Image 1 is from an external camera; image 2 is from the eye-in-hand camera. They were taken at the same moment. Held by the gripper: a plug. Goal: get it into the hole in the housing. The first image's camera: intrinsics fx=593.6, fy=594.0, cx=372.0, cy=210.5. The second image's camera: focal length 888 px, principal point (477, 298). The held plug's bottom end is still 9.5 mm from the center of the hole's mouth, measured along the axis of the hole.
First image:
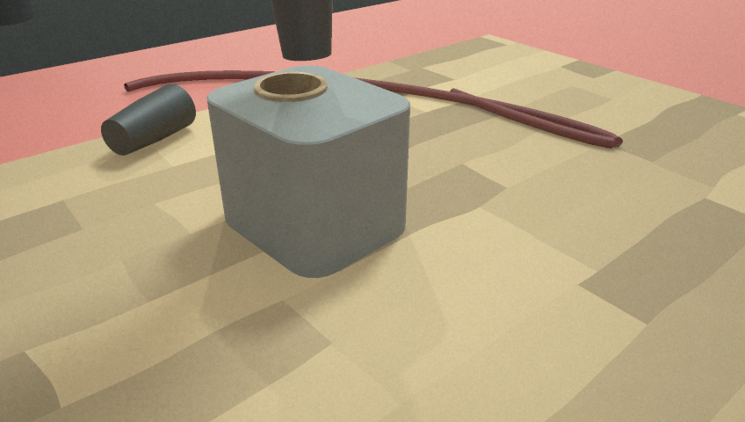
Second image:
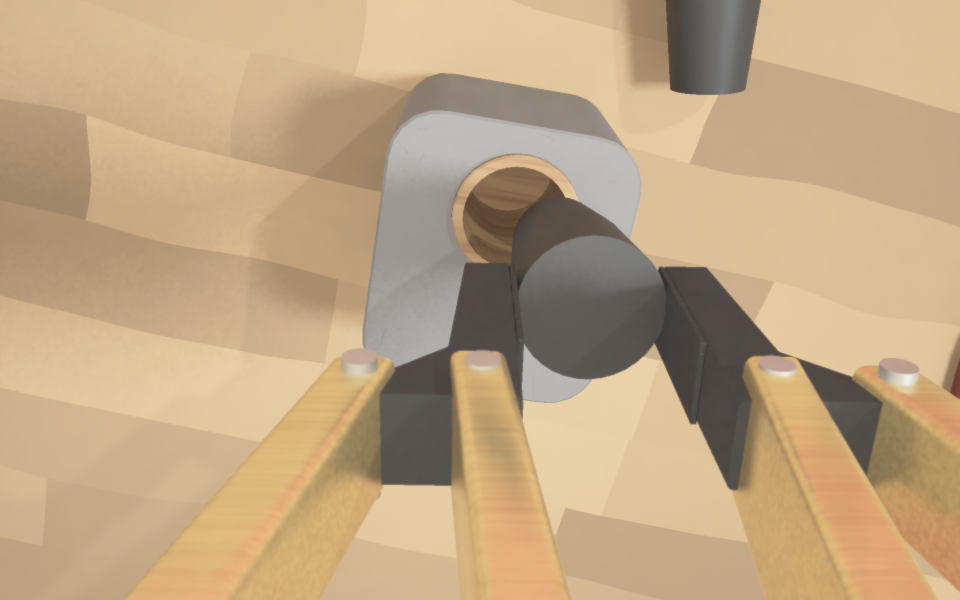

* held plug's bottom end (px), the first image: (307, 54)
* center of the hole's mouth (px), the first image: (290, 83)
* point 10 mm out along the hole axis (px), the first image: (288, 58)
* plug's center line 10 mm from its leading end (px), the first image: (304, 28)
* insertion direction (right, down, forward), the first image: [0.00, 0.85, 0.53]
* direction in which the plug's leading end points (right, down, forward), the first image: [0.04, 0.88, 0.47]
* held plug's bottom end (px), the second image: (557, 240)
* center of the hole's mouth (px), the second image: (516, 219)
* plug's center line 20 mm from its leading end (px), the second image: (570, 266)
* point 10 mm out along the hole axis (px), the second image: (518, 233)
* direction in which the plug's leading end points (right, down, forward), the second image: [-0.03, -0.30, 0.95]
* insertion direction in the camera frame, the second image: [0.00, -0.38, 0.92]
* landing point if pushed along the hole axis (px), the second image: (553, 227)
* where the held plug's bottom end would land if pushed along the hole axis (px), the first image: (308, 78)

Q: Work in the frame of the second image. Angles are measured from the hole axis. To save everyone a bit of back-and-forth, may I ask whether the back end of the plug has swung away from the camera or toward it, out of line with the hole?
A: Toward

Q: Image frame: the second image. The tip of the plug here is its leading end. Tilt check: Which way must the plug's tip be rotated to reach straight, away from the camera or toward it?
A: The tip must be rotated 4° toward the camera.

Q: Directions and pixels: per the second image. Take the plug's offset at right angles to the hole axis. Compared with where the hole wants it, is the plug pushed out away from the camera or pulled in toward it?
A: Pushed out

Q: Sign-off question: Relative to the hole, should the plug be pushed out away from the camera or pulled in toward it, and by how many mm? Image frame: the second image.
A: In toward the camera, 3.7 mm

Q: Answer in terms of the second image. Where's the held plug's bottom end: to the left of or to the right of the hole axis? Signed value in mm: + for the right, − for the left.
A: 7.7

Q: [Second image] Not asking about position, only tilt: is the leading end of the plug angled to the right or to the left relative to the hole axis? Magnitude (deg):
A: left, 3°

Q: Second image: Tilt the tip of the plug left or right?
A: Right
